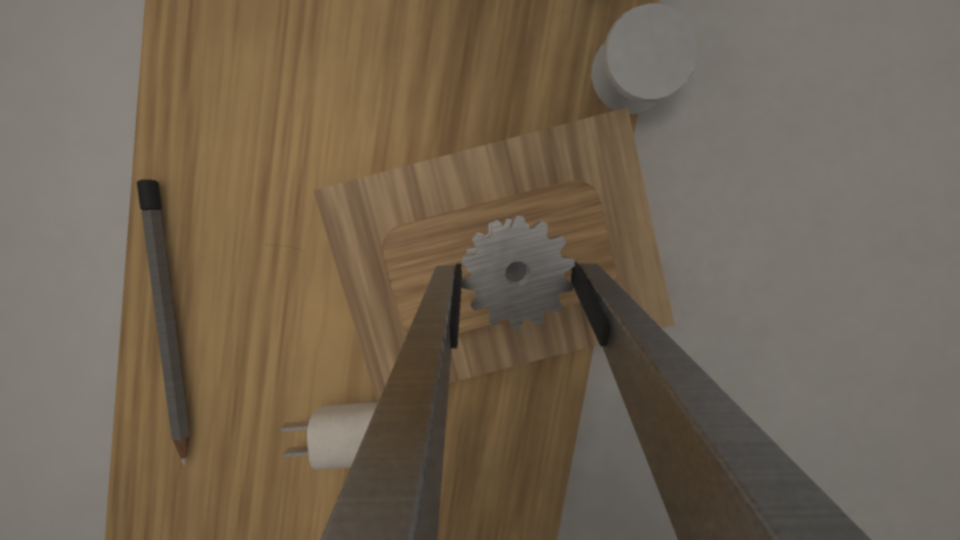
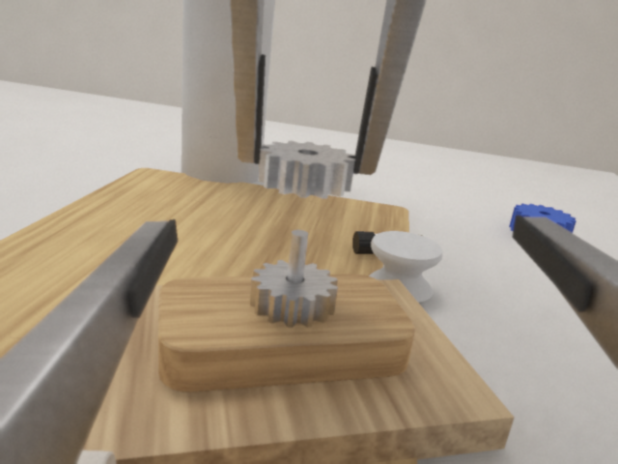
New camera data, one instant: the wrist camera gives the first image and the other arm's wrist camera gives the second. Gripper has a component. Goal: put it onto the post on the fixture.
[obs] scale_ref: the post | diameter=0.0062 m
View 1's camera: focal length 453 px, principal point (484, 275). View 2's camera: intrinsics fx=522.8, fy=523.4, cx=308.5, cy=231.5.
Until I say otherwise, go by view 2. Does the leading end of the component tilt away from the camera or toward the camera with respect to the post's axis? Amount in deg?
0.0°
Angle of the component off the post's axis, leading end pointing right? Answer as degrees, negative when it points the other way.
0.0
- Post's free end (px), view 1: (510, 265)
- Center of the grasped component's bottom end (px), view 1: (514, 270)
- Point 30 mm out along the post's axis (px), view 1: (518, 274)
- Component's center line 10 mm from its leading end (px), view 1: (517, 273)
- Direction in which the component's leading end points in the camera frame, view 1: [-0.01, -0.11, 0.99]
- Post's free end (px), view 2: (300, 233)
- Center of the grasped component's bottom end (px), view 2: (304, 183)
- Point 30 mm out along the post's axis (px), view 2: (308, 153)
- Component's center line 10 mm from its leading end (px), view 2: (307, 155)
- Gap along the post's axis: 19 mm
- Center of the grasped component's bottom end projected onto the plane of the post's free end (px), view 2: (299, 232)
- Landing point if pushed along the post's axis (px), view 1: (510, 264)
